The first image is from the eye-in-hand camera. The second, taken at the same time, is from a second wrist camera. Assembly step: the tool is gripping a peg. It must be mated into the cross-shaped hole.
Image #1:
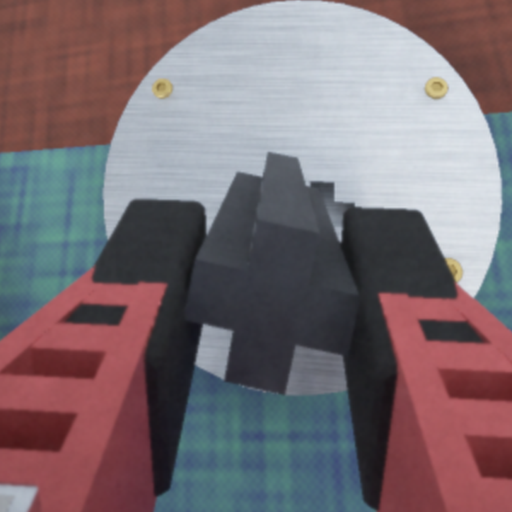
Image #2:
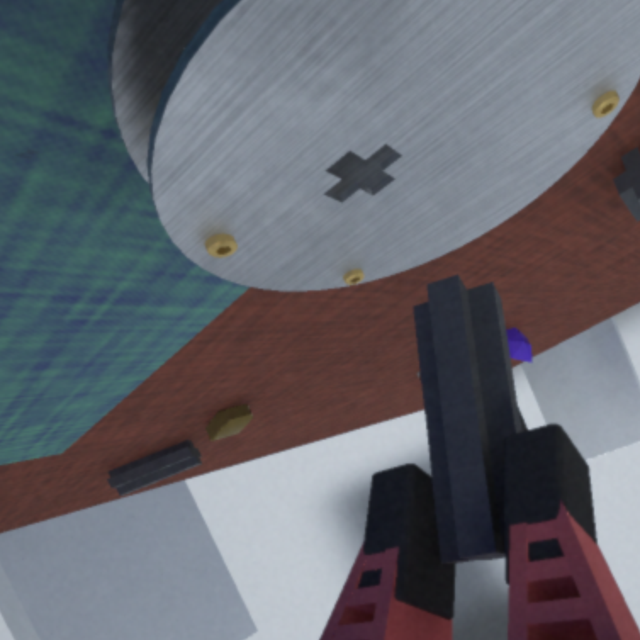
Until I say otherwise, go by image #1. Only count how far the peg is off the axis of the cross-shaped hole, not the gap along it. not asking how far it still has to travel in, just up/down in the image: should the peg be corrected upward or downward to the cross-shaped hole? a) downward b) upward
b
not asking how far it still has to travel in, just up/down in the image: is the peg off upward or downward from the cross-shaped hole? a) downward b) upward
a
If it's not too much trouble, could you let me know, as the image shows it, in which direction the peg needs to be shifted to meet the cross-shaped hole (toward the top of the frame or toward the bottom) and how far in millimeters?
Toward the top of the frame, 0.8 mm
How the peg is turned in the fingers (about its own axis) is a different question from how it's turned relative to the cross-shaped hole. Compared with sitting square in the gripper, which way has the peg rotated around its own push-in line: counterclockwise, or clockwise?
It has rotated clockwise, by 10 degrees.
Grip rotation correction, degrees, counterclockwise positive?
+10°
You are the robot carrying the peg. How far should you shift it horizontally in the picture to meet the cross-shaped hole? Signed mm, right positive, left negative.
+8.6 mm
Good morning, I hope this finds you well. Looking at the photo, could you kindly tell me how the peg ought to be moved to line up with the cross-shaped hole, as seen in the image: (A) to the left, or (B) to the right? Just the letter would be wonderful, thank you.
B
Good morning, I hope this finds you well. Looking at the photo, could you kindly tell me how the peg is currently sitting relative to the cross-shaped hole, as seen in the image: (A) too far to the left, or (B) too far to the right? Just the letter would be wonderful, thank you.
A
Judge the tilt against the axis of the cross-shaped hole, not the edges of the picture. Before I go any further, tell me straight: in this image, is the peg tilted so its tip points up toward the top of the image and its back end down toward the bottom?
Yes
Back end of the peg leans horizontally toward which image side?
Right
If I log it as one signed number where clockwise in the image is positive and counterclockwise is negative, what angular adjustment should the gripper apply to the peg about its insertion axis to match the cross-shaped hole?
-10°
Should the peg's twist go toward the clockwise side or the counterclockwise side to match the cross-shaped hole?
counterclockwise
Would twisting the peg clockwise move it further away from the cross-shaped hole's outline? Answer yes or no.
Yes
